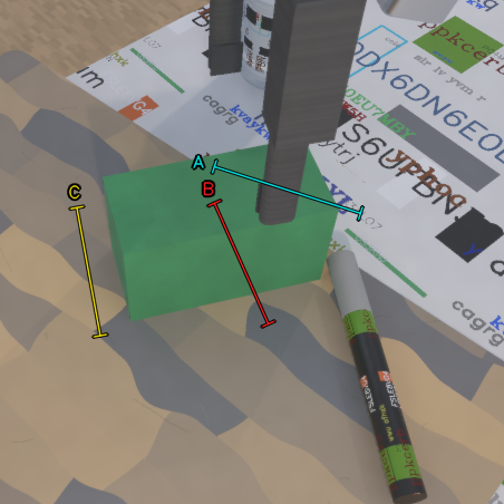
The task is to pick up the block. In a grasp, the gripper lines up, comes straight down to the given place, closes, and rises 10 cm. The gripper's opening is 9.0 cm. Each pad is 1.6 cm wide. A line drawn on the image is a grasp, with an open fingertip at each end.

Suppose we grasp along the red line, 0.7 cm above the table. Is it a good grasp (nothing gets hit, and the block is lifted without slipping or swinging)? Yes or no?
Yes
